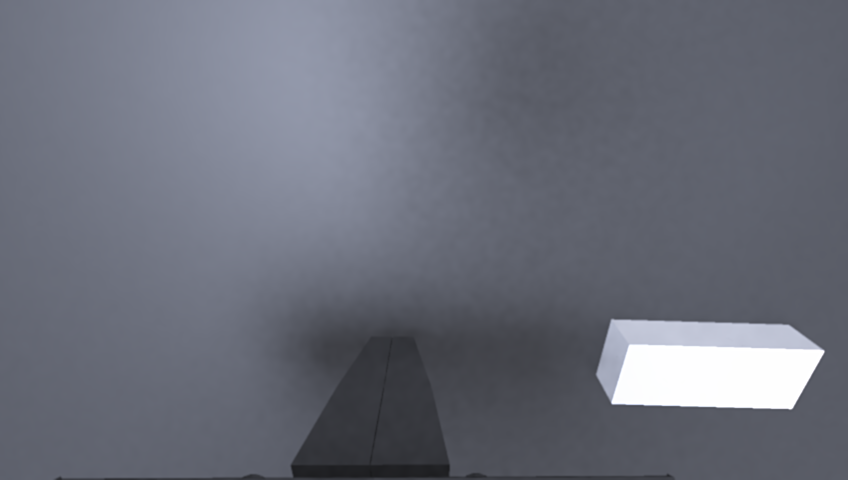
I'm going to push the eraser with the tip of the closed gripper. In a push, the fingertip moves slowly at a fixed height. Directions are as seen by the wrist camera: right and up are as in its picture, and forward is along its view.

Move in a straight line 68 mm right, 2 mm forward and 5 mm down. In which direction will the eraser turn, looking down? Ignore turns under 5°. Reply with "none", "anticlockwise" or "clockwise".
none
